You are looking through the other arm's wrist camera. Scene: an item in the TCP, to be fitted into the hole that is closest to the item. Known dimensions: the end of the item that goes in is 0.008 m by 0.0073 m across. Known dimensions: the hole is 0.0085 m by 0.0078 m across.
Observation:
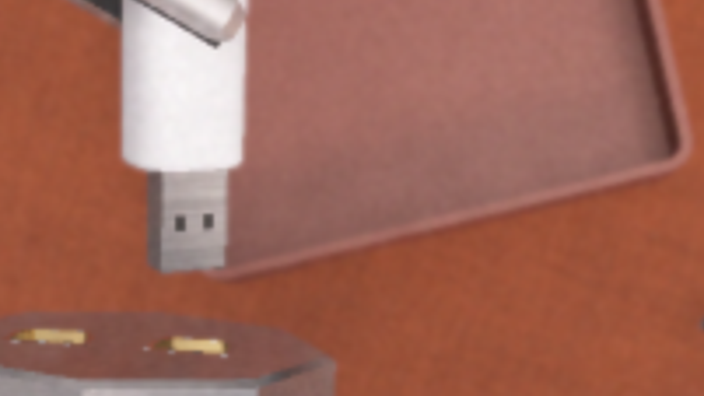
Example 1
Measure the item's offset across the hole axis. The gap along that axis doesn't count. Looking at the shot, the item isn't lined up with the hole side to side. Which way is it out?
Left
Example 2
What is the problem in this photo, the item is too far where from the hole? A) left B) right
A
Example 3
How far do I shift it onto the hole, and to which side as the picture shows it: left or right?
1.9 mm to the right
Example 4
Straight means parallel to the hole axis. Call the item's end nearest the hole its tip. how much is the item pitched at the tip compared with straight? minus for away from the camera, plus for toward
-6°
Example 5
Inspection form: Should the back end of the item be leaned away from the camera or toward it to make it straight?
The back end should be leaned 6° away from the camera.
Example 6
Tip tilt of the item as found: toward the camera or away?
As found, the tip is tilted 6° away from the camera.
